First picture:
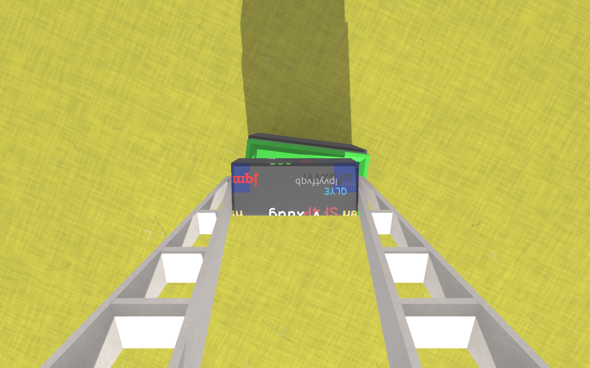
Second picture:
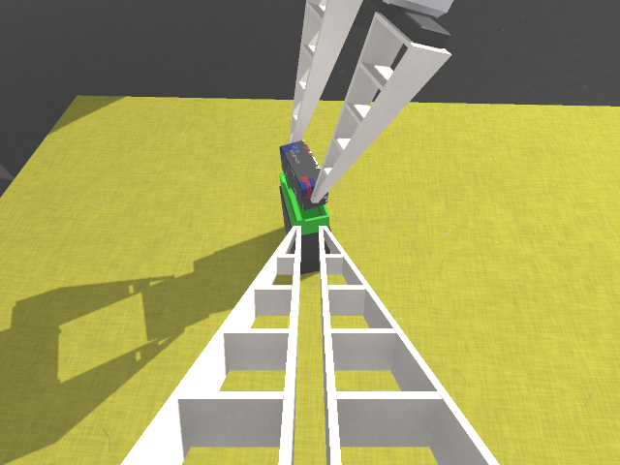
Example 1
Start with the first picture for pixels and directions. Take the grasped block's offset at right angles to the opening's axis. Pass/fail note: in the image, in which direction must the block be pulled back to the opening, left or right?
Right
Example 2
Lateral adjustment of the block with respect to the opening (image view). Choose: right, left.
Right
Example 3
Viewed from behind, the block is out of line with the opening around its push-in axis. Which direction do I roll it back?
Clockwise
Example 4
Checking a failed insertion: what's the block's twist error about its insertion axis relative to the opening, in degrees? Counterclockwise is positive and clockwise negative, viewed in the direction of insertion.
7°
